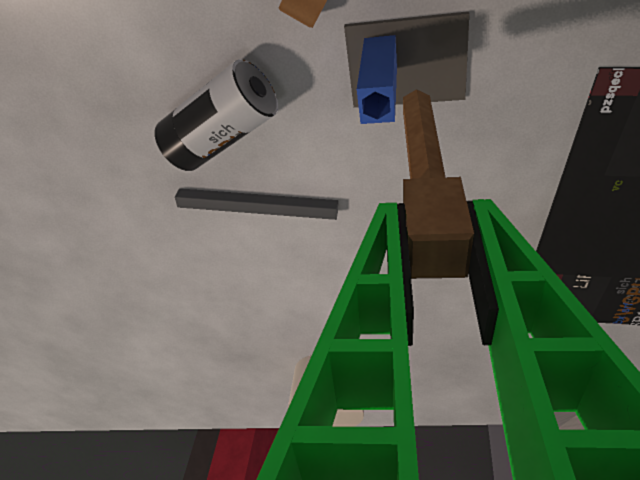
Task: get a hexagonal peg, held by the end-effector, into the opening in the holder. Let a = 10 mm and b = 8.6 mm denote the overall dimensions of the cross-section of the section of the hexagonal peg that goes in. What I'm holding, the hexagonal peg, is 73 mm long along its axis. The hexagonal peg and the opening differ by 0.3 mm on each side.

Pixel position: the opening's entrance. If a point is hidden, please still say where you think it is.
[376, 105]
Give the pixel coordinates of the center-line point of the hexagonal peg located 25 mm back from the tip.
[422, 144]
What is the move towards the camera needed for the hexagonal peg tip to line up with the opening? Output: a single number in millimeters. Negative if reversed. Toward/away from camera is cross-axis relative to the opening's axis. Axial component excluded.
-2.4
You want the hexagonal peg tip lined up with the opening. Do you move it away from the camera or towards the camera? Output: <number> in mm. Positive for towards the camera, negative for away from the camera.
-2.4
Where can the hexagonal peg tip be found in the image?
[416, 102]
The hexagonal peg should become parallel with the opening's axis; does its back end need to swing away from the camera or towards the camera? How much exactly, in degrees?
2 deg away
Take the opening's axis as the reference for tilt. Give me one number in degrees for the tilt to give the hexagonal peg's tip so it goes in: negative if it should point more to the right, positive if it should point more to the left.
-3°
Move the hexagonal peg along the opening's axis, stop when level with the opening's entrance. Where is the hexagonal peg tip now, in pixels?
[416, 99]
